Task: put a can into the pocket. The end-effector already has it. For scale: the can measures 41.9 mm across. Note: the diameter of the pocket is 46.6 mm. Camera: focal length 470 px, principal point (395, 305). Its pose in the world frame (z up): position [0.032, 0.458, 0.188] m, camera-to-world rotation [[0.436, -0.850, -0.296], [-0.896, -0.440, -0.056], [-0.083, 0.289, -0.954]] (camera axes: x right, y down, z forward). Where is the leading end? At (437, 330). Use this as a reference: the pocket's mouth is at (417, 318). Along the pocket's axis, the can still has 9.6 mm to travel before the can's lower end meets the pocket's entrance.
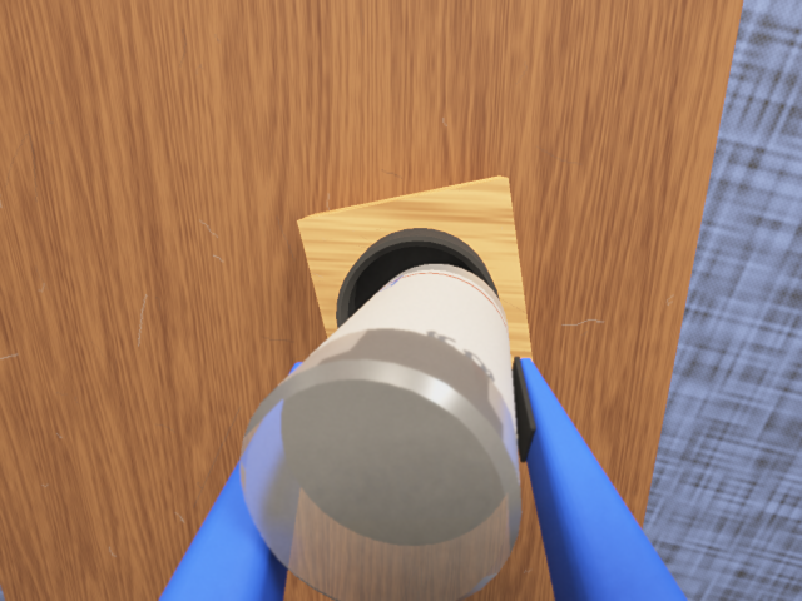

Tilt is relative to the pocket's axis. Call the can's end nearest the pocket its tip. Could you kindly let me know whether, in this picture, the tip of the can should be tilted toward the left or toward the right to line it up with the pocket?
The tip should be tilted toward the left.

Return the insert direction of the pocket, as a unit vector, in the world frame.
[0.00, 0.00, -1.00]

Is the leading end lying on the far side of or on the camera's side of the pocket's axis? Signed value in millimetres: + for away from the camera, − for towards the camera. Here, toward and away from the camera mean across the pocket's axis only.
0.4

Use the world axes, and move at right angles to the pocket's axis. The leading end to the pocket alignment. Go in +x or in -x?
-x

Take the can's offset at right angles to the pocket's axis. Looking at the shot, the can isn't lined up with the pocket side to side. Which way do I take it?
Left

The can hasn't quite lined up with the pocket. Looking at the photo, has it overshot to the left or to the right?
It has overshot to the right.

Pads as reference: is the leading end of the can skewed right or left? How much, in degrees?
Right, 10°

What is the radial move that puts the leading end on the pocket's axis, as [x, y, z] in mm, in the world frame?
[-2.3, 6.1, 0.0]

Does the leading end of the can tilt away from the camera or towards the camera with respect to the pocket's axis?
Away

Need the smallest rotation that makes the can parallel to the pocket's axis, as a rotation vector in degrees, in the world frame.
[7, 1, 0]
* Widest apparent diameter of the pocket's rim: 143 px
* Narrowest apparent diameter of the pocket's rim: 135 px
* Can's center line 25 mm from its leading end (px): (425, 360)
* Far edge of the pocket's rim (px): (414, 383)
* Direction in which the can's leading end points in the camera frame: [0.20, -0.25, 0.95]
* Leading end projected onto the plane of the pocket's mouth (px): (437, 320)
